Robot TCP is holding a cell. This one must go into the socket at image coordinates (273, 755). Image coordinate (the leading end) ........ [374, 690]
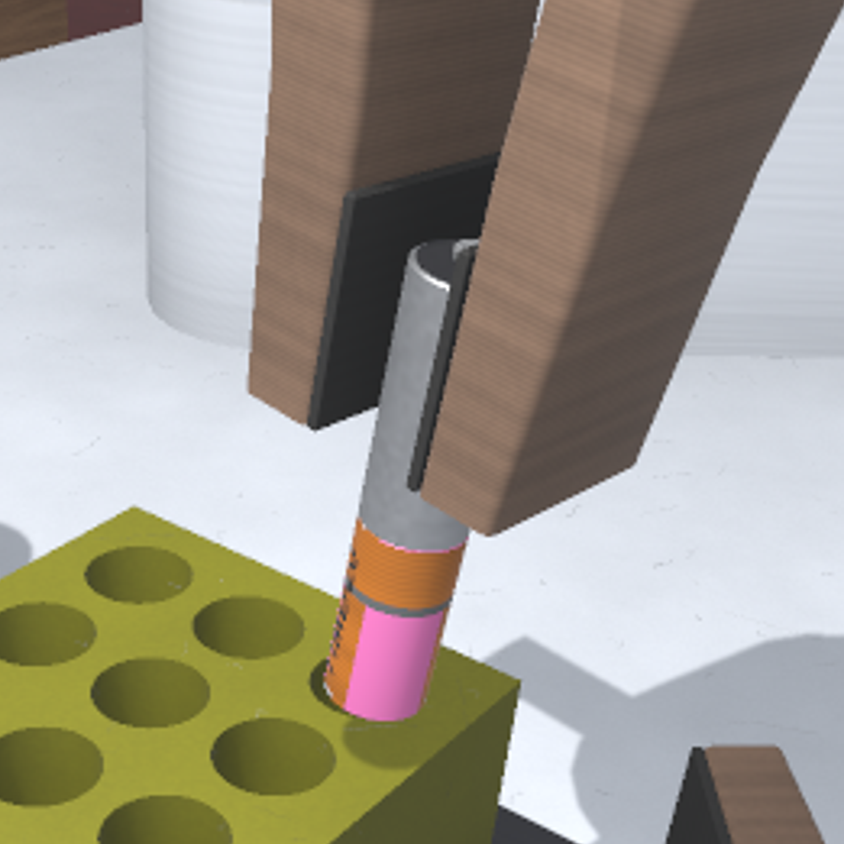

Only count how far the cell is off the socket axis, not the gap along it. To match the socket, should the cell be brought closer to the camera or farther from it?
Closer

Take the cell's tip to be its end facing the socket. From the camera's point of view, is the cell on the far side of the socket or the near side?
The far side

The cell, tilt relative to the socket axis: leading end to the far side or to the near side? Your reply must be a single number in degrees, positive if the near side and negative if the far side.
-2

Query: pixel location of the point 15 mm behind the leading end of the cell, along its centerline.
[403, 566]

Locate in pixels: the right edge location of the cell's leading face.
[423, 698]

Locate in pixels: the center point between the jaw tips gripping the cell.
[440, 426]

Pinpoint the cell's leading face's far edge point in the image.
[376, 661]

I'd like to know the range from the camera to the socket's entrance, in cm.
15.5 cm

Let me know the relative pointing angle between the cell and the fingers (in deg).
0

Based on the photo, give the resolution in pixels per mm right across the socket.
9.6

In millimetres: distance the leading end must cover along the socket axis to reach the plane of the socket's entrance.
7.4 mm

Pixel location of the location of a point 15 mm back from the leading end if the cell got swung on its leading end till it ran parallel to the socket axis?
[388, 561]

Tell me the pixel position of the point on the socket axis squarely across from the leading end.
[276, 698]

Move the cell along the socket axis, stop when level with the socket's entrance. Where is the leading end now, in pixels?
[368, 748]

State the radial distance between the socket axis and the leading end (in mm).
10.2
